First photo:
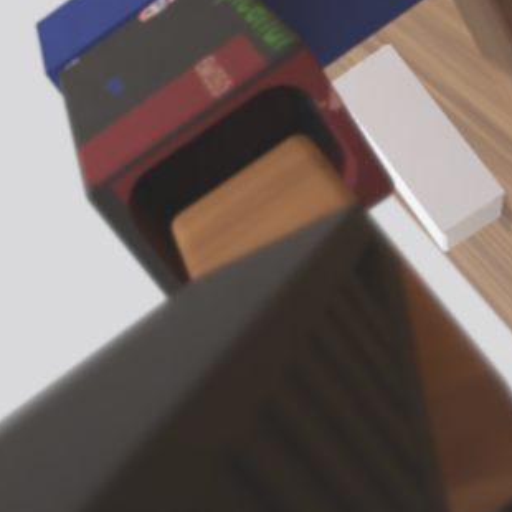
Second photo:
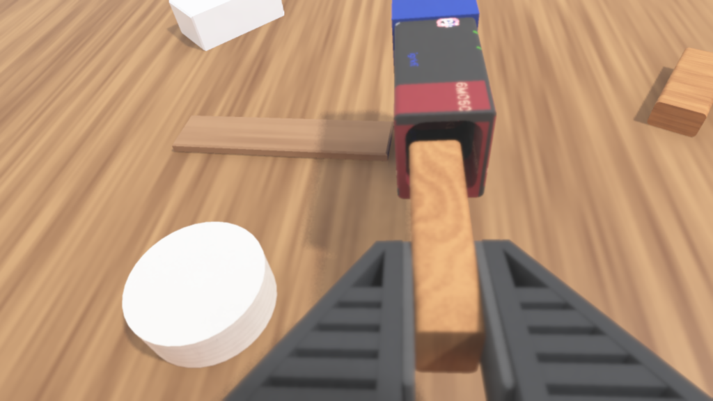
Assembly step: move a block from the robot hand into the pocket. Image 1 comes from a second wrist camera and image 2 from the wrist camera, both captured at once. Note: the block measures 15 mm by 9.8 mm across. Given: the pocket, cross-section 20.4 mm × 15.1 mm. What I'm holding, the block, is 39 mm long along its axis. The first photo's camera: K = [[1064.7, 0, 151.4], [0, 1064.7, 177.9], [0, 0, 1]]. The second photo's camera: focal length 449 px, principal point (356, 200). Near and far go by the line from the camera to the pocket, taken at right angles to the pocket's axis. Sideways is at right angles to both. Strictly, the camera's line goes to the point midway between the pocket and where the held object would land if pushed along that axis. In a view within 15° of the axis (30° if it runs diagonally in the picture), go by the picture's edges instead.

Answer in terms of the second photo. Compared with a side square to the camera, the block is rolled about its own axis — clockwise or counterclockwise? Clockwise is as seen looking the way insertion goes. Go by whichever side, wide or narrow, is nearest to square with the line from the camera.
clockwise
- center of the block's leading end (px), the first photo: (262, 215)
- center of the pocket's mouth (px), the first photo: (244, 191)
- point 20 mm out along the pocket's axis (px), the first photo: (304, 294)
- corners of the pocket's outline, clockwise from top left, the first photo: (110, 195), (294, 66), (374, 188), (199, 307)
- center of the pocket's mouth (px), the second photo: (442, 160)
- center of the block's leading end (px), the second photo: (433, 169)
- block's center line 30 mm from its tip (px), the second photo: (443, 300)
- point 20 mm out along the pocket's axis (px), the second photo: (449, 238)
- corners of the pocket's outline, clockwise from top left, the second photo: (404, 122), (485, 119), (475, 192), (406, 194)
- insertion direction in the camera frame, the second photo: [0.06, -0.75, 0.66]
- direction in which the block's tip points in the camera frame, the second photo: [0.06, -0.75, 0.66]
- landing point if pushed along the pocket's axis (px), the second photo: (433, 161)
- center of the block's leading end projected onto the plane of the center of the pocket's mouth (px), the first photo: (256, 204)
